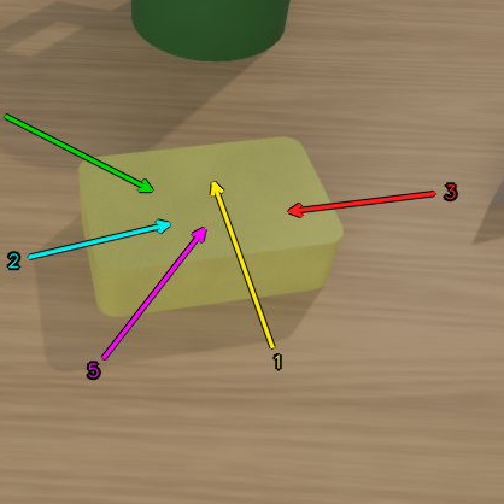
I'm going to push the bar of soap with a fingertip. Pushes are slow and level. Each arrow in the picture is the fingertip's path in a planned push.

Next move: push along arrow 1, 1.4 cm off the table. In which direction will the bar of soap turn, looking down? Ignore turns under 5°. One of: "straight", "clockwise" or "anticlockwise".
anticlockwise
